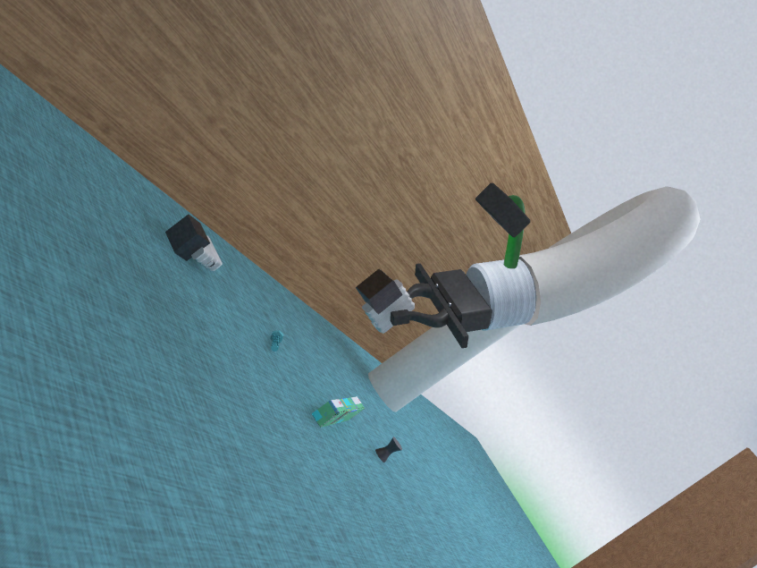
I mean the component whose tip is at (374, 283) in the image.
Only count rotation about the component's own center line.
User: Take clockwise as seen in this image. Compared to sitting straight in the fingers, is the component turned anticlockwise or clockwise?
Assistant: anticlockwise
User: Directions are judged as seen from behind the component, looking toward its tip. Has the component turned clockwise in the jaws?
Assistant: yes
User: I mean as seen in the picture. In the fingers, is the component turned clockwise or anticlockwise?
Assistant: anticlockwise
